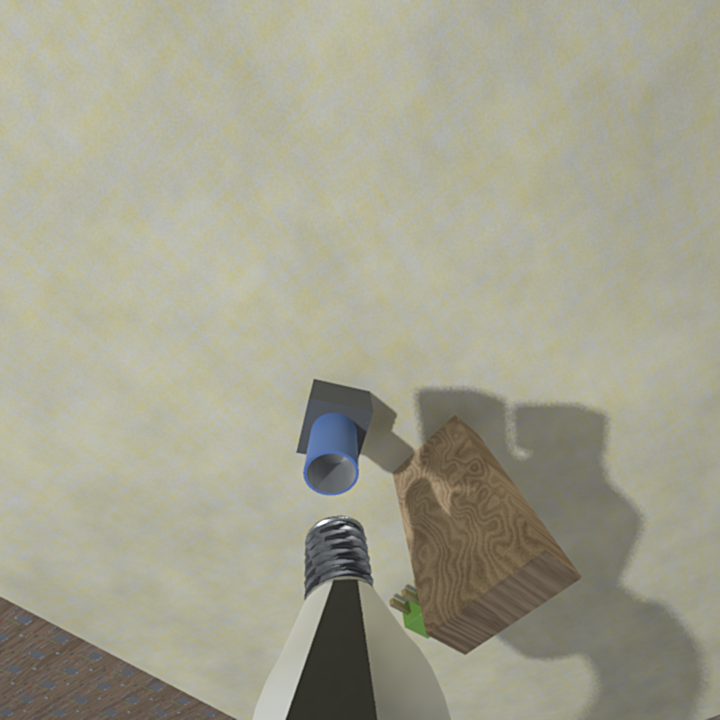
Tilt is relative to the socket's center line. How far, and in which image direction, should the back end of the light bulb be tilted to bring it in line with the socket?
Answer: 6° to the left
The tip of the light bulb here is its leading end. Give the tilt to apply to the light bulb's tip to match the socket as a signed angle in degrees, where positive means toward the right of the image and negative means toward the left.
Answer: +6°
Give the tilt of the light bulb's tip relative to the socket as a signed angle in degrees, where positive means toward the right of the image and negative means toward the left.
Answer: -6°
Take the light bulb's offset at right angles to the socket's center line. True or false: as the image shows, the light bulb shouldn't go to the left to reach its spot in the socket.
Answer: False
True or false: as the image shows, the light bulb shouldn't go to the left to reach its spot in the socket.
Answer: False
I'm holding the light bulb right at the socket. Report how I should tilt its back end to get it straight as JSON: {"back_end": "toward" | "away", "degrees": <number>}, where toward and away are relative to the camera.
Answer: {"back_end": "toward", "degrees": 3}
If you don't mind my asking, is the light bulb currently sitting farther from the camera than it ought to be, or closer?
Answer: closer
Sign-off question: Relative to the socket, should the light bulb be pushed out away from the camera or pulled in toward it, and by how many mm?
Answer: Out away from the camera, 2.9 mm
